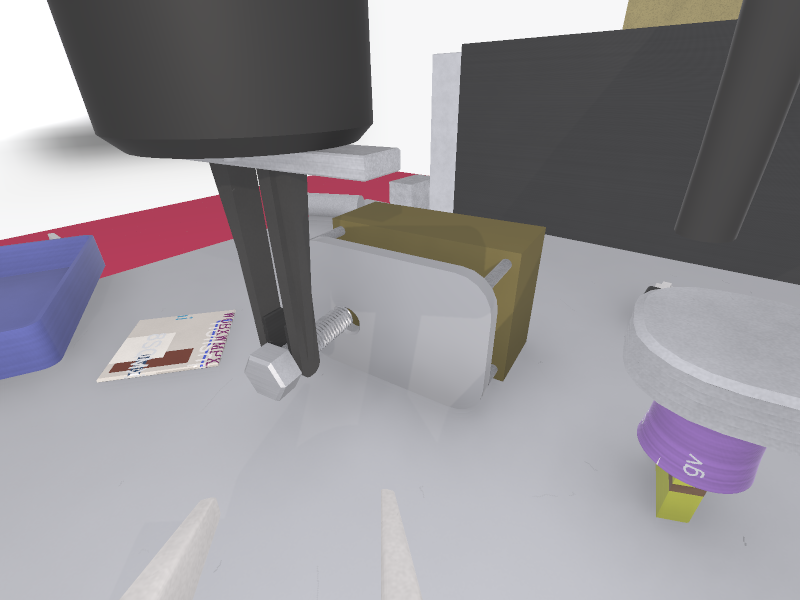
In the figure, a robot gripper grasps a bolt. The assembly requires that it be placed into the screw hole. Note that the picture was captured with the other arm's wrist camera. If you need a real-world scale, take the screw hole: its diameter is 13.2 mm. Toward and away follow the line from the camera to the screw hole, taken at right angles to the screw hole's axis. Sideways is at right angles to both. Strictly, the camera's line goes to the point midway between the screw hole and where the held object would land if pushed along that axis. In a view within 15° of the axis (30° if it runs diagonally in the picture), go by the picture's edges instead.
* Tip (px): (343, 316)
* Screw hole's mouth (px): (347, 321)
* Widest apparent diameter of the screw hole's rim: 27 px
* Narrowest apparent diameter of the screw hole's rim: 17 px
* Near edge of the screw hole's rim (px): (354, 316)
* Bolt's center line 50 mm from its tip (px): (268, 375)
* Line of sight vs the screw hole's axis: 50°
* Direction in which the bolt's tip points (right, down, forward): [0.47, -0.43, 0.77]
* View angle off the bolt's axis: 47°
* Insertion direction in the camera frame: [0.53, -0.41, 0.74]
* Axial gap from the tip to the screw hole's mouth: 1.2 mm
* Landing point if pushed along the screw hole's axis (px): (344, 314)
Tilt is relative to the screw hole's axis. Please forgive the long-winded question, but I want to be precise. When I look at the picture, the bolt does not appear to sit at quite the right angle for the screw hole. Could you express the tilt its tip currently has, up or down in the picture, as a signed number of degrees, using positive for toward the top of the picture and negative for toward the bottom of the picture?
+3°
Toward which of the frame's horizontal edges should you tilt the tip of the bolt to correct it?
Toward the bottom edge
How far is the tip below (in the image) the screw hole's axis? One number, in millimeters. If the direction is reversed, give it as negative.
-3.2
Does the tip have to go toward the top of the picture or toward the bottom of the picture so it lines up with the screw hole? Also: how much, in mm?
Down, 3.2 mm
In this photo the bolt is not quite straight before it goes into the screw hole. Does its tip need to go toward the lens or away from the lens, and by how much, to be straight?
Toward the lens, 3°
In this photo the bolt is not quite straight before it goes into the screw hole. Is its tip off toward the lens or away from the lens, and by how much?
Away from the lens, 3°
